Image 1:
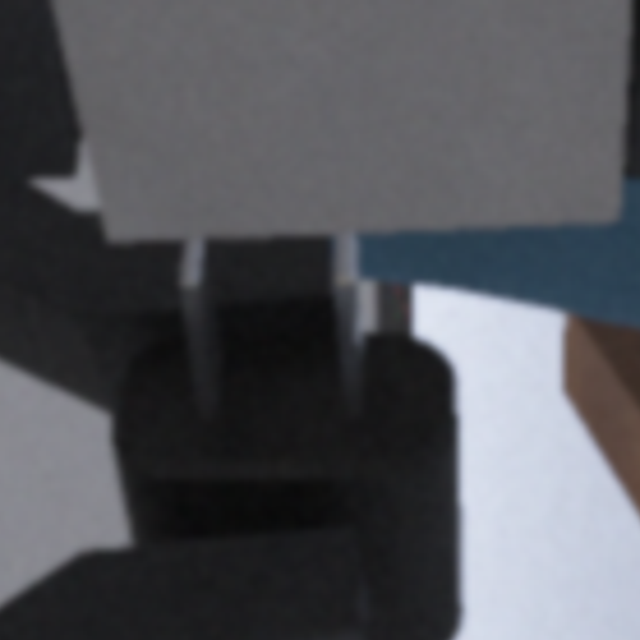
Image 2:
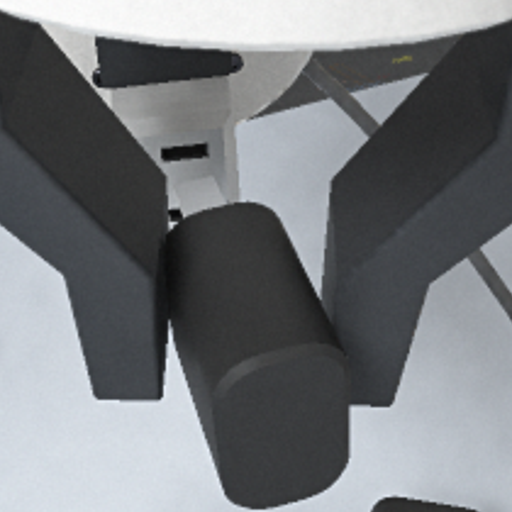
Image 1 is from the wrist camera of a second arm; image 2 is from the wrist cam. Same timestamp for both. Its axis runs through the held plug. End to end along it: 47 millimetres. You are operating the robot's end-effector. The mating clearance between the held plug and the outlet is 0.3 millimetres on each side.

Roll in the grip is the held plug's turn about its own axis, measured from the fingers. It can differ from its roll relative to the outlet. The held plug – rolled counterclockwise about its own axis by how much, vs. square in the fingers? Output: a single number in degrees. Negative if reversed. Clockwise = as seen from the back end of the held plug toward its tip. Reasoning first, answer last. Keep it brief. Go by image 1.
Across its tip, its midline runs from [182, 256] to [354, 252]
Square in the fingers, that would run from [182, 261] to [353, 247]
So it's rolled about 5° counterclockwise
Answer: 5

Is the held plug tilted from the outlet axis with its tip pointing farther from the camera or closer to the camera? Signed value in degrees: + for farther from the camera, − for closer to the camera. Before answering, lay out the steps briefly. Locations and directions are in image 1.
Tip at [268, 254]
30 mm back along its center line: [293, 493]
If it were straight, that would be at [297, 450]
The difference has a component of 44.0 px closer to the camera
At about 9.01 px/mm, that's 44.0 / 9.01 = 4.9 mm
Its back end leans asin(4.9 / 30) = 9° that way, so its tip points farther from the camera
Answer: 9

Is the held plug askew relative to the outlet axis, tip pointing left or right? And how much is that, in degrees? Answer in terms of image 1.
2 deg right

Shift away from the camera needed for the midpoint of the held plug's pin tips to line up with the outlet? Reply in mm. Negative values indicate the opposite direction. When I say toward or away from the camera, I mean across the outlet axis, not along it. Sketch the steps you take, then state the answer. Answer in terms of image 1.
Image 1: tip at [268, 254], outlet at [275, 169]
Image 2: tip at [197, 214], outlet at [188, 183]
Let g be the gap along the axis, d the offset away from image 1's camera, and s the offset to the right in image 1
s ≈ -1.5 mm
In image 1 it looks 6.9 mm out along the axis: 0.65 g - 0.76 d - 0.01 s = 6.9
In image 2 it looks 0.8 mm across the axis (right is positive): -0.99 d - 0.14 s = 0.8
Solving: g = 9.9 mm, d = -0.6 mm
Answer: 0.6
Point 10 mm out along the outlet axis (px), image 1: [286, 247]
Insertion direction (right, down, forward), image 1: [-0.06, -0.70, -0.71]
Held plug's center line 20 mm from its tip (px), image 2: [230, 298]
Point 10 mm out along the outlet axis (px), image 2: [192, 222]
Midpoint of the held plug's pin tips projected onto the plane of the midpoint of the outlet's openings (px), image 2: [192, 176]
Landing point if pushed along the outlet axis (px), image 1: [256, 177]

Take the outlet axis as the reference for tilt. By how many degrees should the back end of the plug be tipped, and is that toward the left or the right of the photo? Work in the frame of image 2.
9°, toward the left.

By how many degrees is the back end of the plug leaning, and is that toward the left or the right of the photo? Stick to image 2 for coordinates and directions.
9°, toward the right.
